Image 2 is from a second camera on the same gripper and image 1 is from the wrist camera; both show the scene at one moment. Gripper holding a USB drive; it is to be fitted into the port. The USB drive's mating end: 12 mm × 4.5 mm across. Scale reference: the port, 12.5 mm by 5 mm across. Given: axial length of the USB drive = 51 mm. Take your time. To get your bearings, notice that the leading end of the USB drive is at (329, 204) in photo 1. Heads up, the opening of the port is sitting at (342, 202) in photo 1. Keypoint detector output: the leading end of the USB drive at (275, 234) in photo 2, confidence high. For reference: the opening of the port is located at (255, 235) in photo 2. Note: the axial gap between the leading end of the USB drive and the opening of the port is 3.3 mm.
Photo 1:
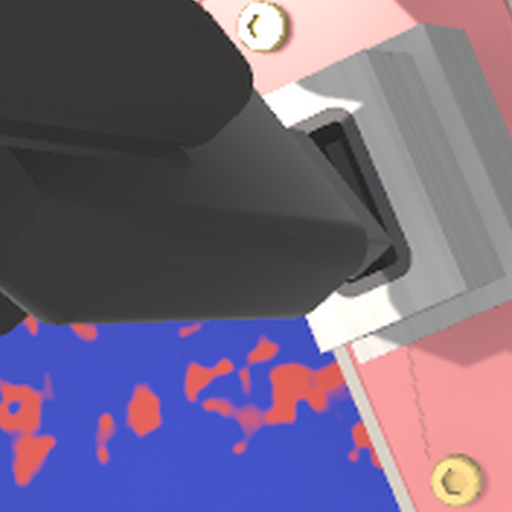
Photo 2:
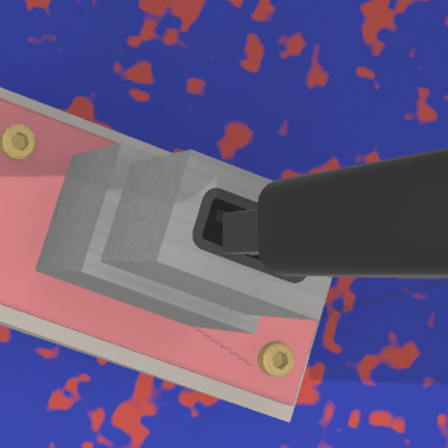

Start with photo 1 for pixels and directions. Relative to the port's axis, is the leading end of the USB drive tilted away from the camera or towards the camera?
towards
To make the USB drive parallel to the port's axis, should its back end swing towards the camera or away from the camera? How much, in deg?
3.0 degrees towards
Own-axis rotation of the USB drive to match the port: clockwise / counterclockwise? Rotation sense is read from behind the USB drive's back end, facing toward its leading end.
clockwise
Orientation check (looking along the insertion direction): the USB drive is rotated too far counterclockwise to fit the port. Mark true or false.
True
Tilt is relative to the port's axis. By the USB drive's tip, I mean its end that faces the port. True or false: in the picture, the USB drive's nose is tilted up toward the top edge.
False
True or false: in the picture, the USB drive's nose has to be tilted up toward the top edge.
True
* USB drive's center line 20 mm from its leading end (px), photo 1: (215, 190)
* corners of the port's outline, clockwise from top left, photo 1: (285, 143), (339, 118), (400, 261), (346, 285)
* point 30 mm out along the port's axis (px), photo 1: (194, 223)
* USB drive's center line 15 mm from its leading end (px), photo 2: (366, 227)
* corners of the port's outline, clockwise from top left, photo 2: (213, 196), (309, 233), (297, 274), (200, 238)
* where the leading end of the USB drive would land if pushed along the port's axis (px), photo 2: (255, 235)
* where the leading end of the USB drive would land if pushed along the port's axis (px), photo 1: (342, 202)
